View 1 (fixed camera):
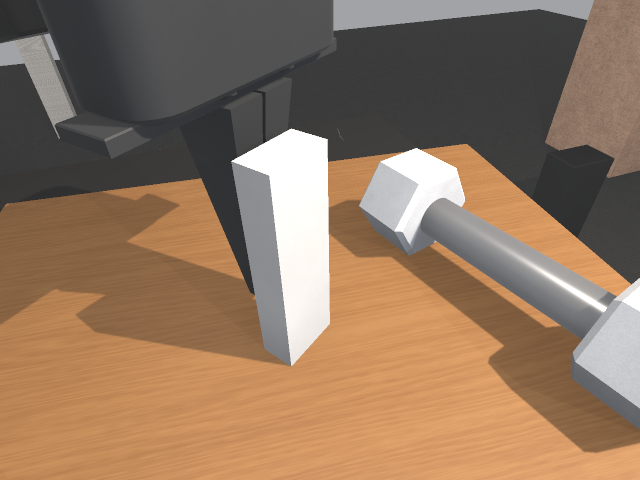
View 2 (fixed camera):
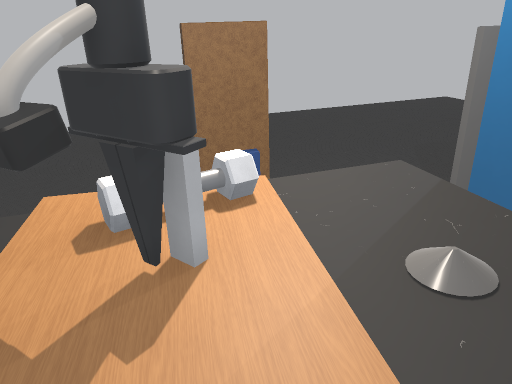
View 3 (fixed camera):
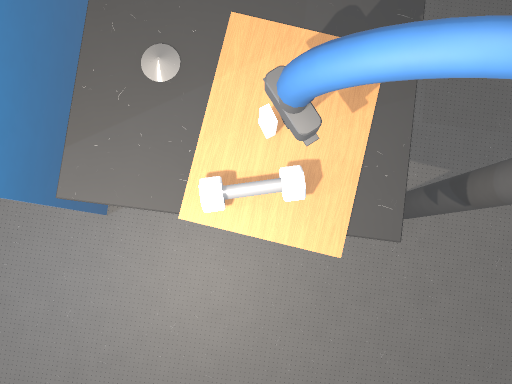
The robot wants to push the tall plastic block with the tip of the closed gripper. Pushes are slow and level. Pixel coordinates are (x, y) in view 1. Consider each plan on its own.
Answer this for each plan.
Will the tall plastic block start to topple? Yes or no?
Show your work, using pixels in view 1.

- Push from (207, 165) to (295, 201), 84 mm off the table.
Center of mass: (291, 260)
The push is 84 mm up, and the edge of the base is 9 mm past the center of mass.
Tipping takes table friction over about 0.1, and most tables have more.
Answer: Yes

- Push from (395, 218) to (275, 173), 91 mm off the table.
Center of mass: (291, 260)
The push is 91 mm up, and the edge of the base is 9 mm past the center of mass.
Tipping takes table friction over about 0.1, and most tables have more.
Answer: Yes
